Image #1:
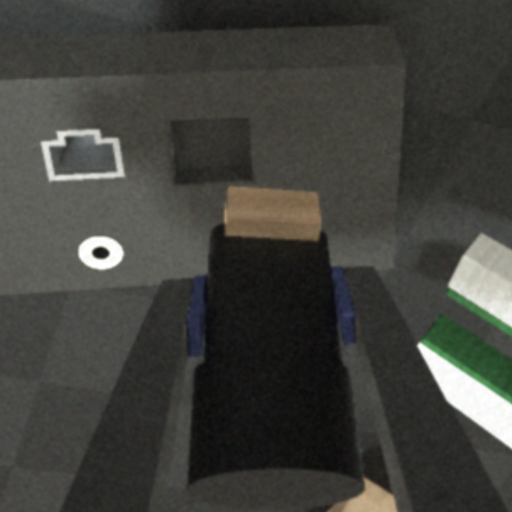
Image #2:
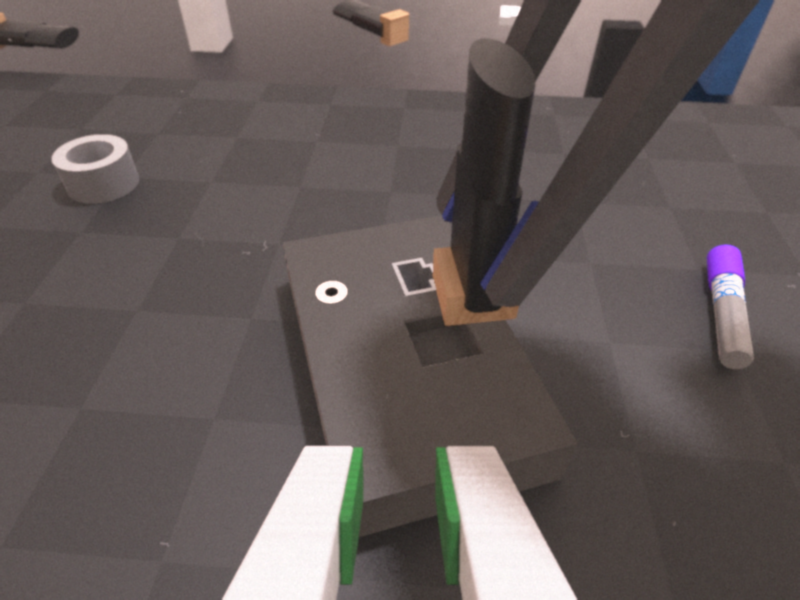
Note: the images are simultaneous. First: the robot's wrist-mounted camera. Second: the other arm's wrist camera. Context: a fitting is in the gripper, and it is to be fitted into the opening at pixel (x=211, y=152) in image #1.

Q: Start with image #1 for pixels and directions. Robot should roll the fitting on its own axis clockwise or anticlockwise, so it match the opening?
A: anticlockwise
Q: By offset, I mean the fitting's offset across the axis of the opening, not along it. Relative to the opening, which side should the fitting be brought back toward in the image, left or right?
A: Left
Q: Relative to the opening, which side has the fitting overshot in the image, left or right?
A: Right
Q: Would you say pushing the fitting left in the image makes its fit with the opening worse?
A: No
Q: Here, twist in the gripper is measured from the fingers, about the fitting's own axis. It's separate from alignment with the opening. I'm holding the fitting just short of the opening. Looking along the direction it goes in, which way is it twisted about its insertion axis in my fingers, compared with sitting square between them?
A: Clockwise
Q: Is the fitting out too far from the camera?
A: No
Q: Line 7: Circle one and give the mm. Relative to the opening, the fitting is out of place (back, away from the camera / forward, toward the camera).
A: Forward, toward the camera, 2.4 mm
